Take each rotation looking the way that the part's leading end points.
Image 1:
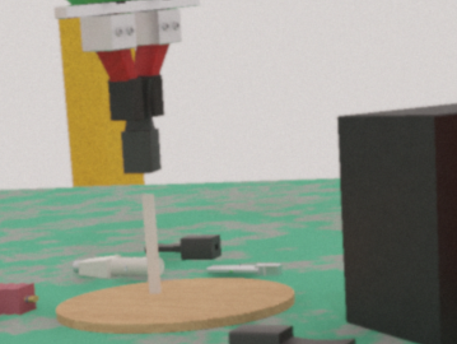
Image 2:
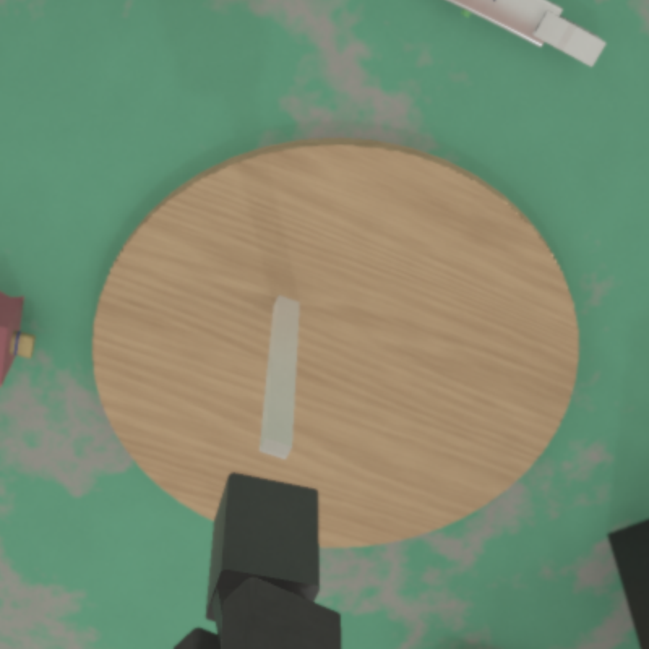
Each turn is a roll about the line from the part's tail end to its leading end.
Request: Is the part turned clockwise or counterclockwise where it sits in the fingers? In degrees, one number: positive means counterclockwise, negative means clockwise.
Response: +19

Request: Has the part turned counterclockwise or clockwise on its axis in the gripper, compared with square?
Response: counterclockwise
